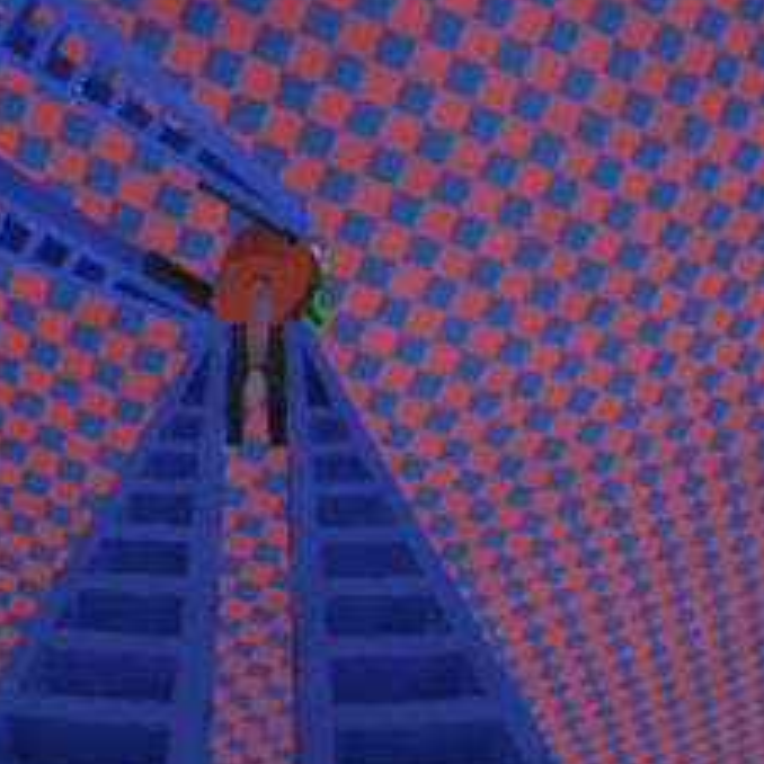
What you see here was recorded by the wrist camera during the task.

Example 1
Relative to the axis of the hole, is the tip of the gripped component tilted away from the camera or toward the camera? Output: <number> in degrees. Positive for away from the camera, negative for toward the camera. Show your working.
If it were straight, the gripped component would be seen about 25° from end-on
It's seen about 20° from end-on
Its tail end leans 25 - 20 = 5° toward the camera, so its tip points away from the camera
So: 5
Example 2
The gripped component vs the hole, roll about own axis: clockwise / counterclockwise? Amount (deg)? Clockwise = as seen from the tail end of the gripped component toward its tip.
Hard to tell from this view: somewhere between 8 degrees clockwise and 39 degrees counterclockwise. A closer look or another angle would help.
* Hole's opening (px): (260, 285)
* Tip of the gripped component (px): (260, 286)
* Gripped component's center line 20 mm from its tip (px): (258, 325)
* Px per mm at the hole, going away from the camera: 4.8
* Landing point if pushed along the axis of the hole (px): (260, 285)
